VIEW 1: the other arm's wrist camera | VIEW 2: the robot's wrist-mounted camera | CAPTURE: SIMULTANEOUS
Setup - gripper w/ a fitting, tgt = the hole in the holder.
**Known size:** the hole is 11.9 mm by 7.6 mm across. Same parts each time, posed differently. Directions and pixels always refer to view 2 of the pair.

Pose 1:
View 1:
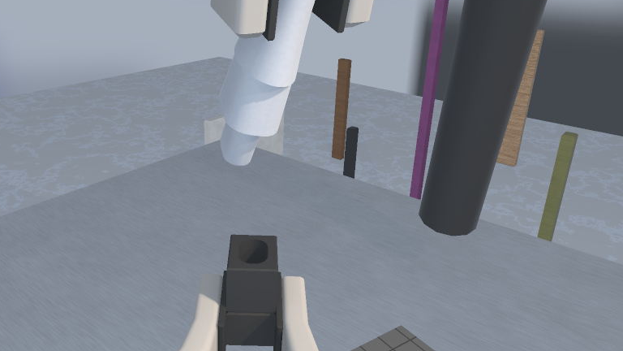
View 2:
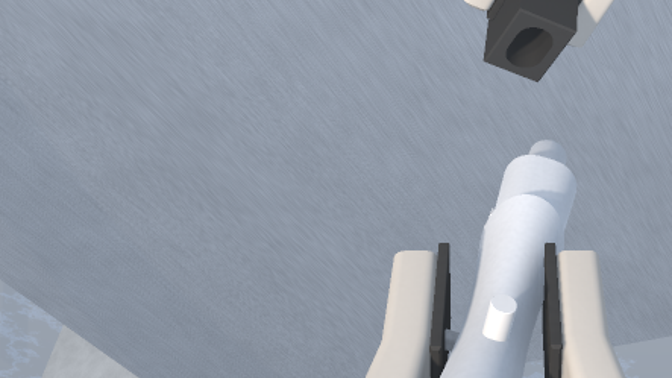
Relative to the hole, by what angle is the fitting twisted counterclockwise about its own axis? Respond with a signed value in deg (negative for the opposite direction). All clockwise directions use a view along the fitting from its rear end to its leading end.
+16
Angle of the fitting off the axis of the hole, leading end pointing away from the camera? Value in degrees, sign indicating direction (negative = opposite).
+19
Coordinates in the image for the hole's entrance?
(529, 48)
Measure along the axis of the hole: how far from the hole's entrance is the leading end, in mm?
26.9 mm

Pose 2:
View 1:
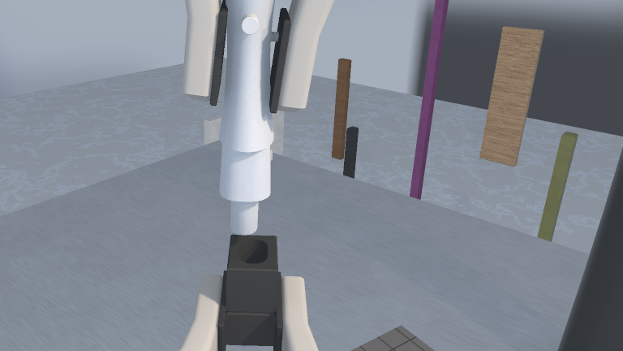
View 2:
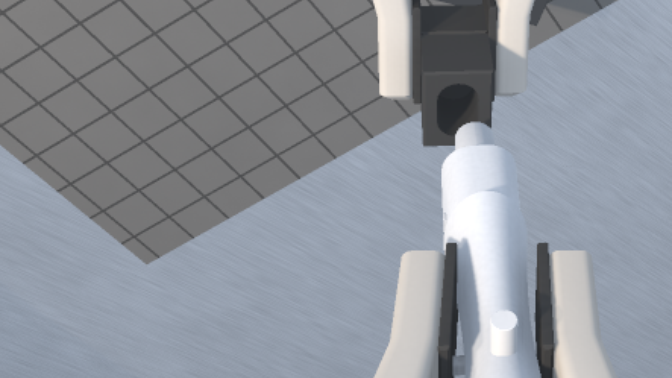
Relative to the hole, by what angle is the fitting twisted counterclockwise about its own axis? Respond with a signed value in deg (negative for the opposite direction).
+2
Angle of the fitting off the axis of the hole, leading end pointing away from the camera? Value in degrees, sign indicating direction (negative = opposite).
+2
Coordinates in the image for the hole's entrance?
(457, 110)
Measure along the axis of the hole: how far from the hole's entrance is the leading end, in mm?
5.6 mm
